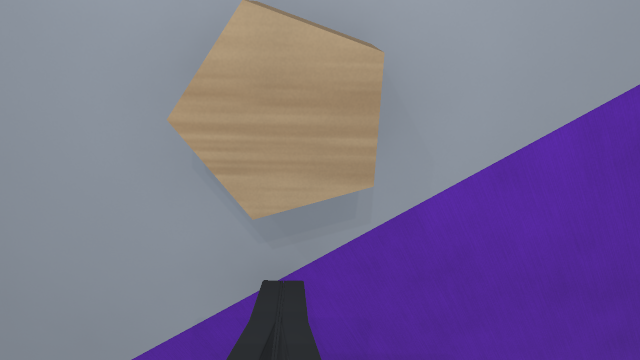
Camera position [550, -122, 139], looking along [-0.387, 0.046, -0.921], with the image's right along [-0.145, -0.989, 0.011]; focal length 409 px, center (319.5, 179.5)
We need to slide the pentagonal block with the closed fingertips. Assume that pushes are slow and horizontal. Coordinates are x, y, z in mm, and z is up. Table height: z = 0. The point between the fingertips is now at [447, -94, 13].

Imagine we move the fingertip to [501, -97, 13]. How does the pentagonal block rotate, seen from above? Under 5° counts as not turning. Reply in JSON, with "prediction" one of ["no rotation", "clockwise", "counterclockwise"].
{"prediction": "clockwise"}
